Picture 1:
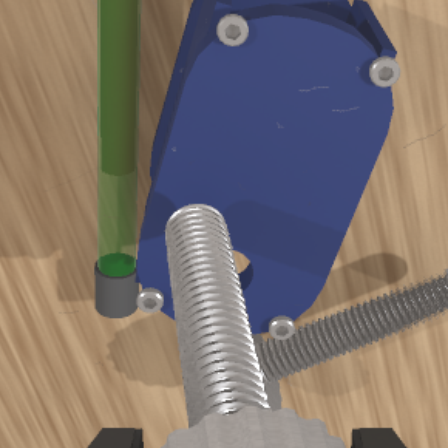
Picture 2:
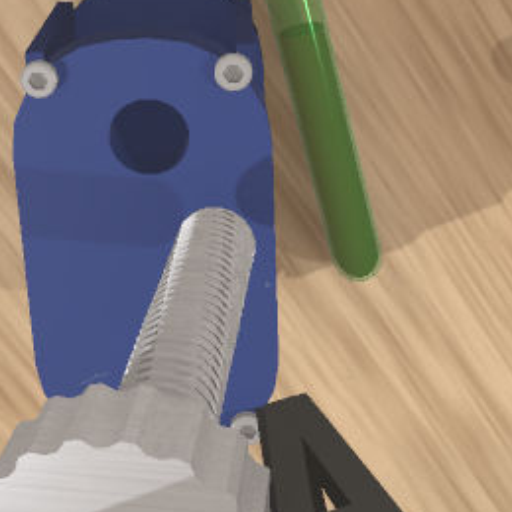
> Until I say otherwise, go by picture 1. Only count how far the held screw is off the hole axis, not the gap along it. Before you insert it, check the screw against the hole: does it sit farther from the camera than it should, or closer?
Closer

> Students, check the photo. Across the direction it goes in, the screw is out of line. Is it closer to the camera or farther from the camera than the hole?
Closer

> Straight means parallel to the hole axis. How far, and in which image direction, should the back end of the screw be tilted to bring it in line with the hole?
7° to the left

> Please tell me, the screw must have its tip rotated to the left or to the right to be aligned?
To the right.

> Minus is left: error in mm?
-6 mm

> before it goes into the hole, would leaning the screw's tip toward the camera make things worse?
yes

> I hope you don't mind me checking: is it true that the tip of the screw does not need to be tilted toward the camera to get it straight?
Yes
